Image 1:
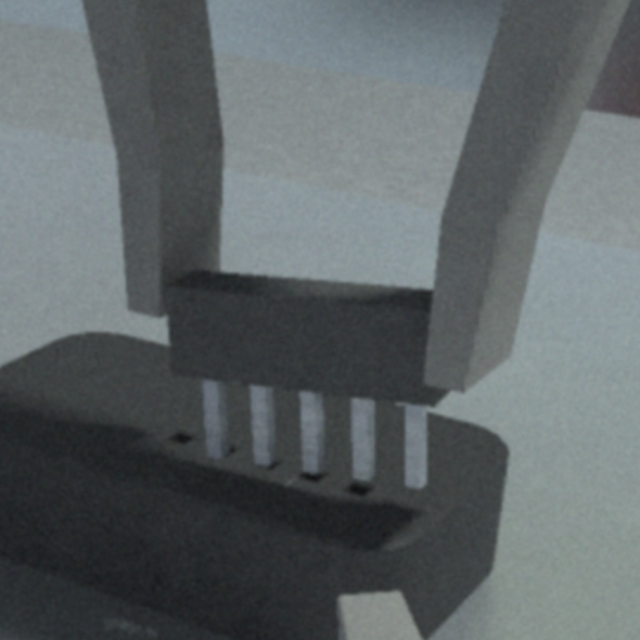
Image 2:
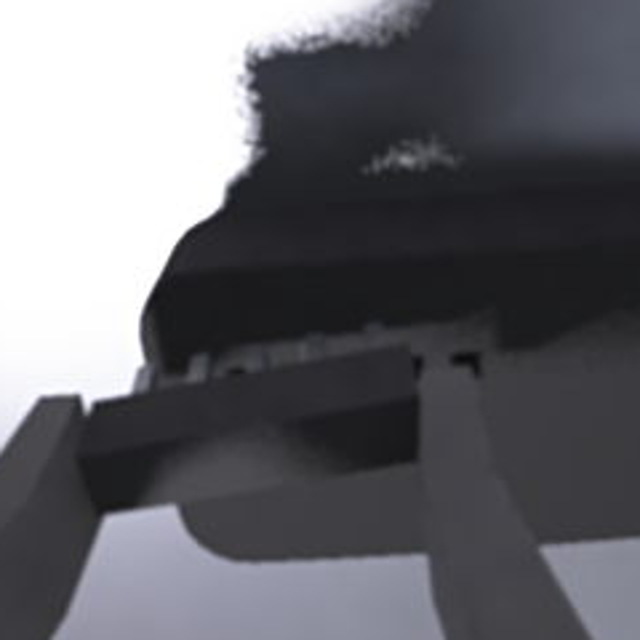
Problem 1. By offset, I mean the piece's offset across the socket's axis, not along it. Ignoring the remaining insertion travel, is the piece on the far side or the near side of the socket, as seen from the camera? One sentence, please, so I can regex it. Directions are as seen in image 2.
It is on the near side.
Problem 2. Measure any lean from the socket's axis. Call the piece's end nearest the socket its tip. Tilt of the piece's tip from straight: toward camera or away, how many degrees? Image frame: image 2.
Away, 2°
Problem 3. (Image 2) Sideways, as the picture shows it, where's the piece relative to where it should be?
Too far left
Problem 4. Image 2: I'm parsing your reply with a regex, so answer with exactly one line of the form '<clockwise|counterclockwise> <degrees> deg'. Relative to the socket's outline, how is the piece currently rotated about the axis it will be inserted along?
counterclockwise 4 deg
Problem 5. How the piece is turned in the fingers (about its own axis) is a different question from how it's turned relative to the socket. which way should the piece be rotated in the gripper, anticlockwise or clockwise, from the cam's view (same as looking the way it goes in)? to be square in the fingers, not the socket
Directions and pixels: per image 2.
clockwise
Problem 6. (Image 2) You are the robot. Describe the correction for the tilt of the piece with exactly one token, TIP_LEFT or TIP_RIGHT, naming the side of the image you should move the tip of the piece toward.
TIP_RIGHT
